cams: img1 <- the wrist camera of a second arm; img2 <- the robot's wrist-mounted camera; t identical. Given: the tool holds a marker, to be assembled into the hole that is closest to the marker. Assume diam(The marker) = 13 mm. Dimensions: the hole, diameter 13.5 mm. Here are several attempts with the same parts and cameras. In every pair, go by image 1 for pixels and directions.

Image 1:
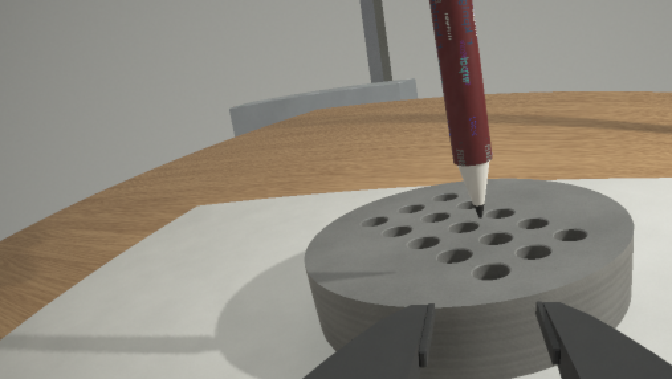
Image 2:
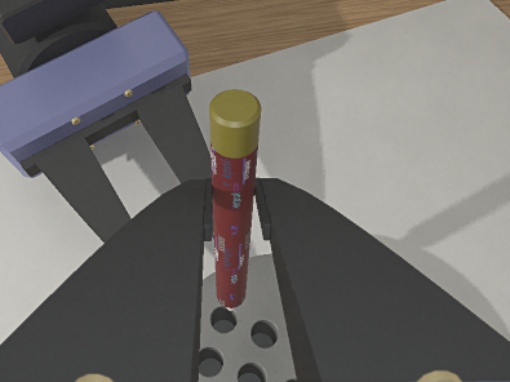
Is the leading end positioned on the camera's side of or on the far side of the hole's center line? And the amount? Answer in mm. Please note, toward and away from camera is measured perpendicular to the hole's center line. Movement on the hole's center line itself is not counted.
Far side, 2.9 mm

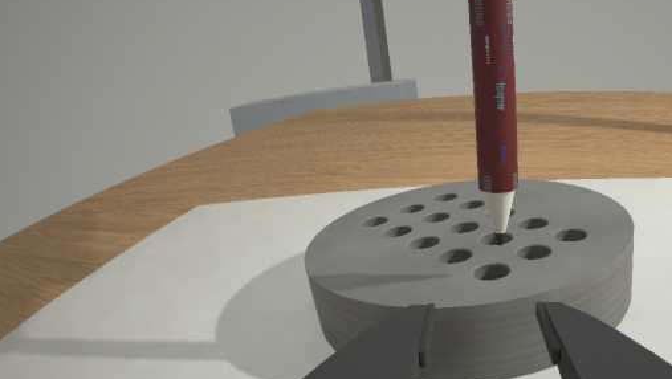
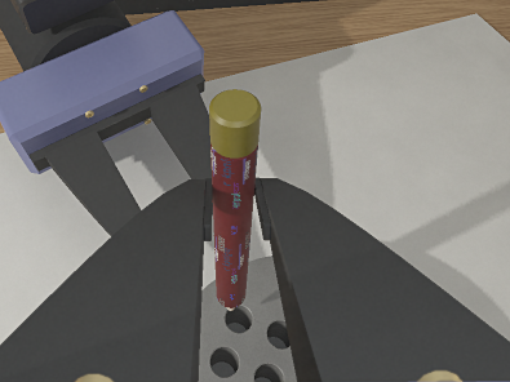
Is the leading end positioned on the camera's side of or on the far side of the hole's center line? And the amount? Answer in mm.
Camera's side, 2.4 mm

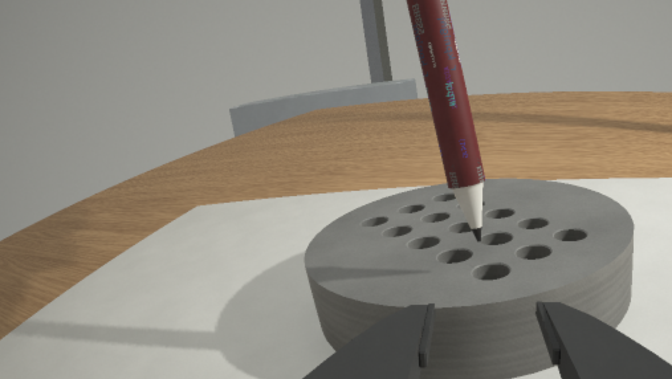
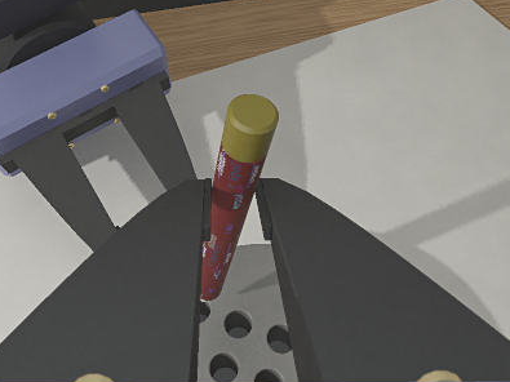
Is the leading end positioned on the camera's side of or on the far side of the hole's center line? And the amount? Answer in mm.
Far side, 2.3 mm

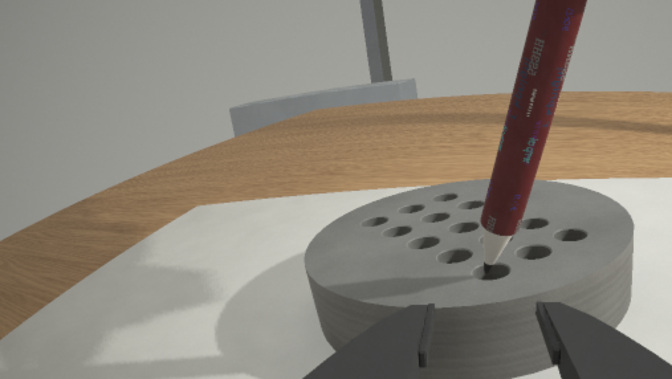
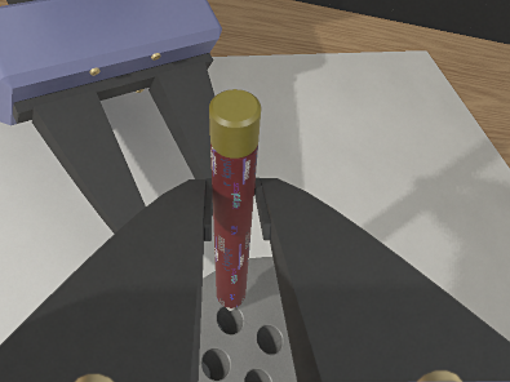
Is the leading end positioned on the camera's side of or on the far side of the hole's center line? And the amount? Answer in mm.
Camera's side, 3.3 mm

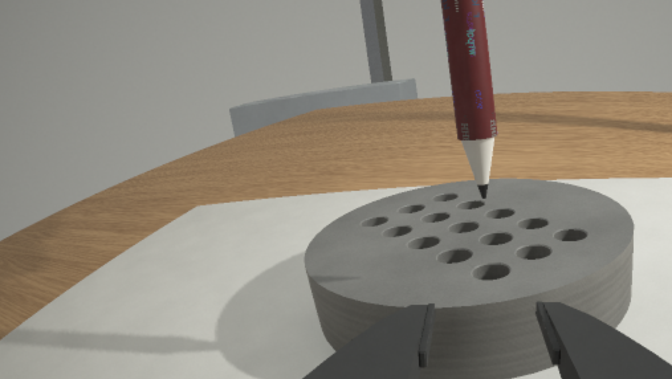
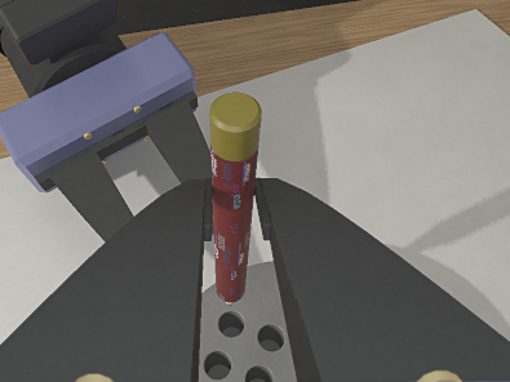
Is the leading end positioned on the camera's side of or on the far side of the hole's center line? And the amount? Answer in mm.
Camera's side, 0.2 mm

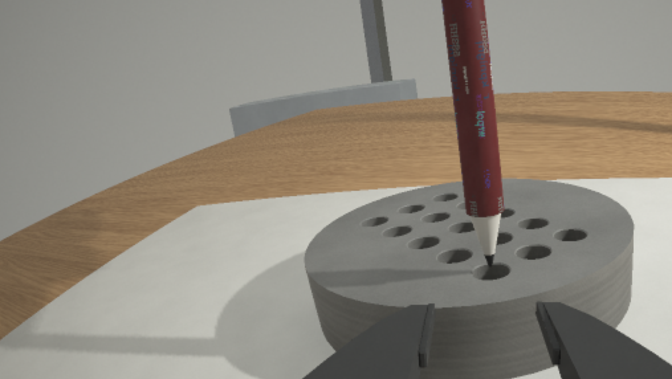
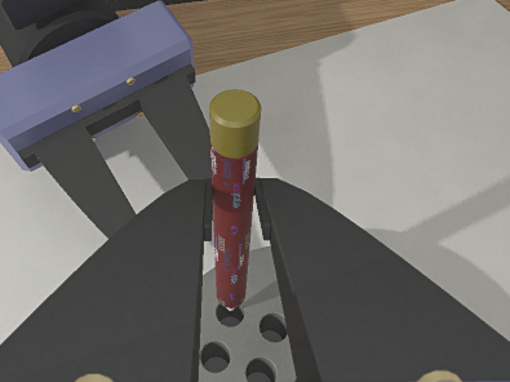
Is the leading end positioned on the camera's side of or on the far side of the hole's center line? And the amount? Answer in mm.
0.0 mm
